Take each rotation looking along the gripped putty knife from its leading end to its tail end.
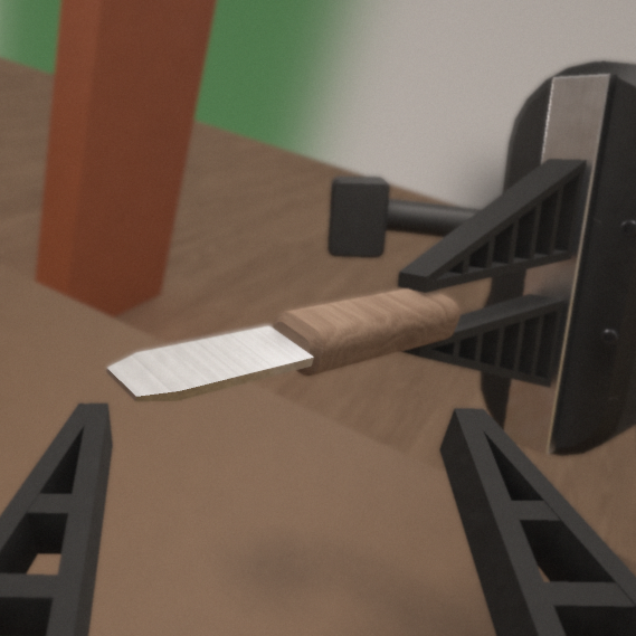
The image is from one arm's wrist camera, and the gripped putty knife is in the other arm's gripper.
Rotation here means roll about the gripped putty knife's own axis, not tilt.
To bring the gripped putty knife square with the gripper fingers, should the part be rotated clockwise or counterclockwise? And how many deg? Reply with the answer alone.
16° counterclockwise
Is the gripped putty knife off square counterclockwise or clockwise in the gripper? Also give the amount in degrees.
16° clockwise
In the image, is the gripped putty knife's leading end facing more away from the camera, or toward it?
Toward
